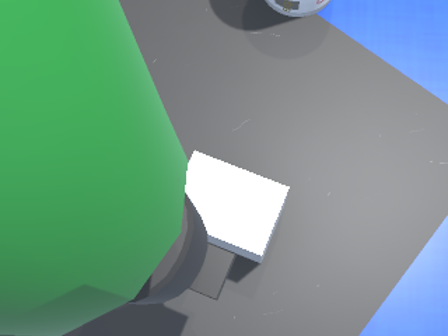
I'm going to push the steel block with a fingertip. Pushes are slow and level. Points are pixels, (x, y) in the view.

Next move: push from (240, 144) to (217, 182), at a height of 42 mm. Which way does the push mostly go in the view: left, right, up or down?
down

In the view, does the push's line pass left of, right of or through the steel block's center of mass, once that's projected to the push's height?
Left of it

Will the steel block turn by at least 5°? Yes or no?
Yes
